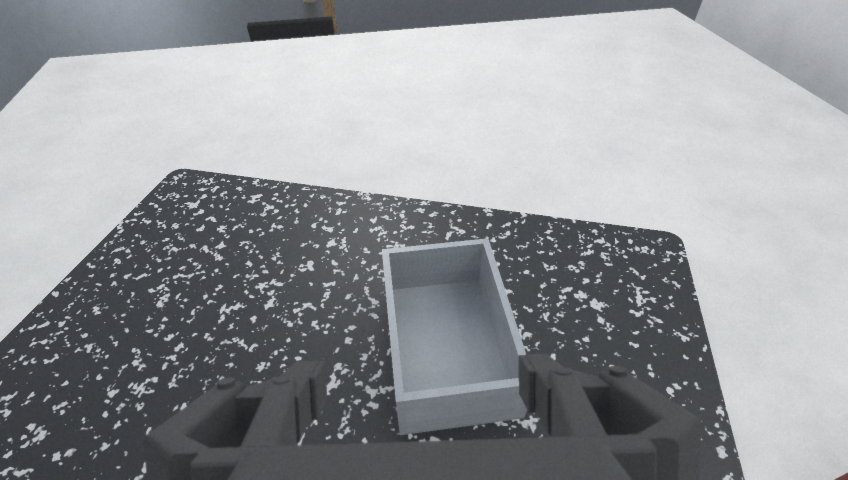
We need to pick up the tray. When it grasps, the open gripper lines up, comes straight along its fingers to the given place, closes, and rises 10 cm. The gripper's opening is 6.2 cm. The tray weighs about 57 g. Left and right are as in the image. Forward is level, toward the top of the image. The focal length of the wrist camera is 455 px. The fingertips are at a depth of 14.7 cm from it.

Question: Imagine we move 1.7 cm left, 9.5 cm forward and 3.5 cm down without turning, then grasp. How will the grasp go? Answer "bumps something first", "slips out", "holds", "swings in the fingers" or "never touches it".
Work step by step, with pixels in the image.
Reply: Open fingertips: (332, 244) and (450, 241)
Their height above the table: 6.9 cm
Way in: clear.
Between the pads: nothing. They close 3.4 cm to the side of it.
Answer: never touches it

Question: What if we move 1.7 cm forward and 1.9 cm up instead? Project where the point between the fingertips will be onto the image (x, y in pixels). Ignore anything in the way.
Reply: (422, 298)

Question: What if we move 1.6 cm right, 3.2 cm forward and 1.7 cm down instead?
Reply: (464, 323)
